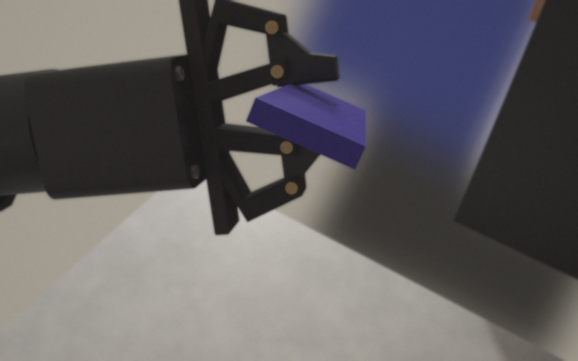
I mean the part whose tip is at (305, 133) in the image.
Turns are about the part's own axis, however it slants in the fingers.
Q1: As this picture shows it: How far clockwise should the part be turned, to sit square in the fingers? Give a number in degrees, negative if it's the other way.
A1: -30

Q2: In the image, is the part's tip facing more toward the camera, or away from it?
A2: Toward

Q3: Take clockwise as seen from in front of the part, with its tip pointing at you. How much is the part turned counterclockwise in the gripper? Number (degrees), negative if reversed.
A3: -30

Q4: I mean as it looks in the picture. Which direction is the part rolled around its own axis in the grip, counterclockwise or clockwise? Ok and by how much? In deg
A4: Clockwise, 30 degrees
